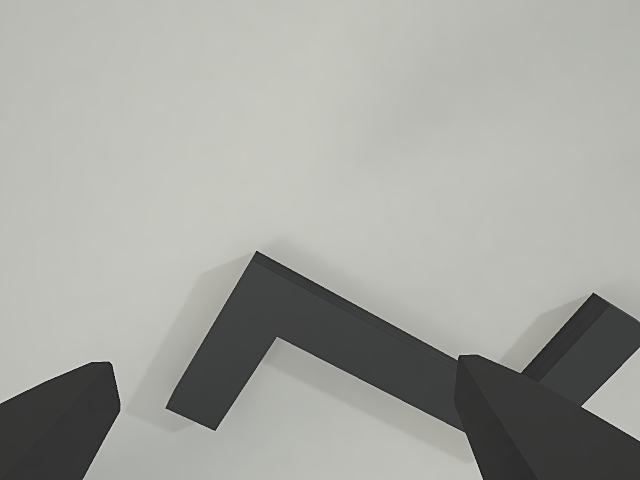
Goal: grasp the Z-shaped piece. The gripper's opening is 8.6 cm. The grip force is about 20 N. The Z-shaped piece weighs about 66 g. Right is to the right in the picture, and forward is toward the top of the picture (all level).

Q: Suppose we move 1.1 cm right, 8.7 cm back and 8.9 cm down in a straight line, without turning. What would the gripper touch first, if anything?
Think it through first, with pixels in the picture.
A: Path of the gripper's tip: (285, 381) to (323, 410)
Height above the table: 7.3 cm to -1.7 cm
After 8.6 cm, a finger hits the Z-shaped piece at (219, 418).
Answer: The Z-shaped piece
